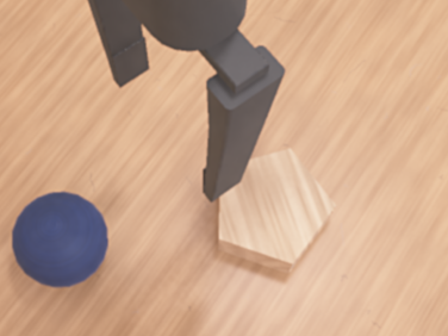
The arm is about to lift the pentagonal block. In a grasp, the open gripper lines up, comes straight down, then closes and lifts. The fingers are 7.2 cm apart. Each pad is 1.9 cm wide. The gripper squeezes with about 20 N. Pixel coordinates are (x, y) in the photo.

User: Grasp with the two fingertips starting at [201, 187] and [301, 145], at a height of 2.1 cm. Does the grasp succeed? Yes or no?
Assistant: Yes
